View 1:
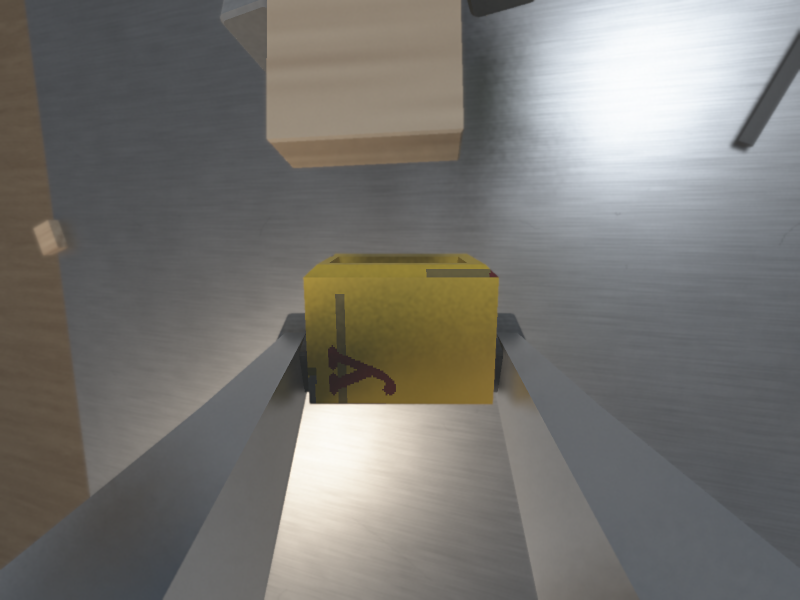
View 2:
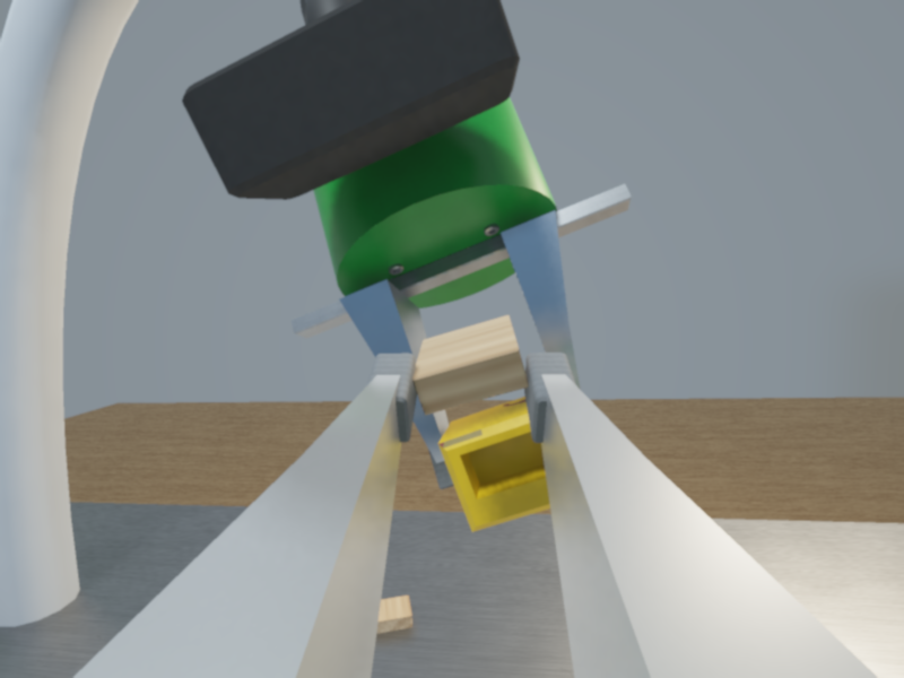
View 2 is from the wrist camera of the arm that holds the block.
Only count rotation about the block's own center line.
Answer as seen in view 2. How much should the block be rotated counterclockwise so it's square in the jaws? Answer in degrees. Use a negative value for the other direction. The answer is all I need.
-16.6
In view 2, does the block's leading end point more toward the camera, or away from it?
away
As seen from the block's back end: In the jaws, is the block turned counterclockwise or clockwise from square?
counterclockwise
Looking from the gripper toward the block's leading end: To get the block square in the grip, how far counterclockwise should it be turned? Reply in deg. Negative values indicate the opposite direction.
-16.6
